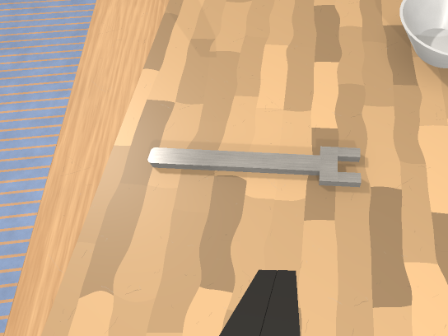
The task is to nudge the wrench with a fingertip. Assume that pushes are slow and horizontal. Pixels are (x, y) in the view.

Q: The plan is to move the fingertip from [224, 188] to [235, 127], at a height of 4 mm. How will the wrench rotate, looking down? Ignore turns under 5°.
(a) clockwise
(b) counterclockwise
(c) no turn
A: a
